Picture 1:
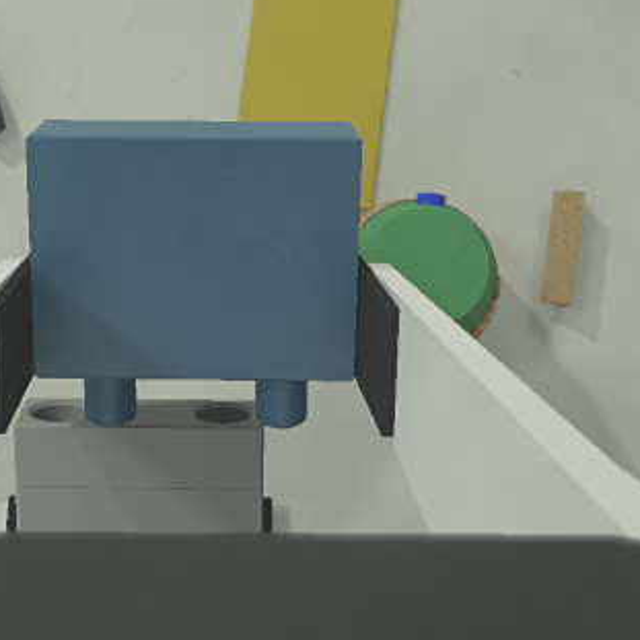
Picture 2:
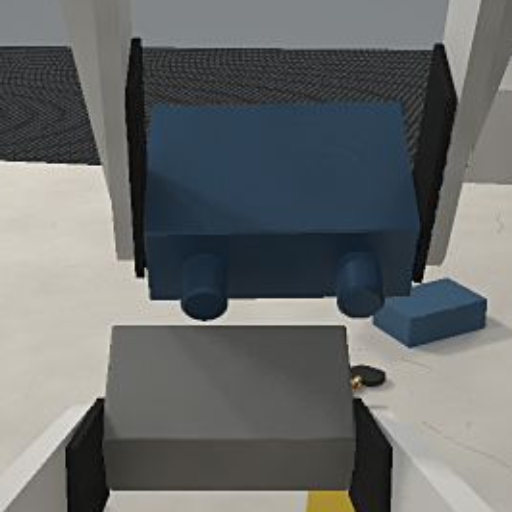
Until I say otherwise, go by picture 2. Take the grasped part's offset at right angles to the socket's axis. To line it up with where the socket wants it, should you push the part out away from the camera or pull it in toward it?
Push out
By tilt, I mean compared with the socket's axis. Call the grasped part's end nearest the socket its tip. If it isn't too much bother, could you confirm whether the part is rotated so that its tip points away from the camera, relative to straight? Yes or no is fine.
Yes
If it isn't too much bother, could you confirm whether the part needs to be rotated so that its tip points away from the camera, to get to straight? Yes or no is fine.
No
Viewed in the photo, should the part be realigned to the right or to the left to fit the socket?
Left
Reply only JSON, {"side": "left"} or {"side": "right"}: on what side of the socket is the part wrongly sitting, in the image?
{"side": "right"}
